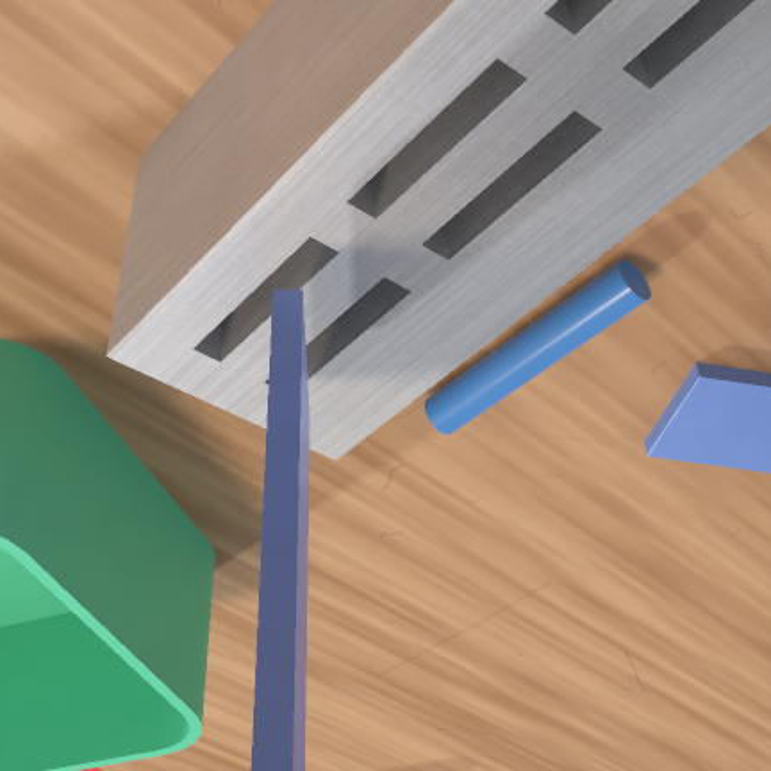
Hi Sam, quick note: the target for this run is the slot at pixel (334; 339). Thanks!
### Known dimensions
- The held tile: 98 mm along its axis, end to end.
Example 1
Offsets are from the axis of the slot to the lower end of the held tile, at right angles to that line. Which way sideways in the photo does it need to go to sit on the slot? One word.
right
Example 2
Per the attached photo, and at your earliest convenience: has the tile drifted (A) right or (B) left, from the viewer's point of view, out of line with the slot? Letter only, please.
B
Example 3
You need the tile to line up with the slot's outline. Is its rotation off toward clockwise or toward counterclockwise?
It's off toward counterclockwise.
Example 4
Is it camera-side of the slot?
Yes.
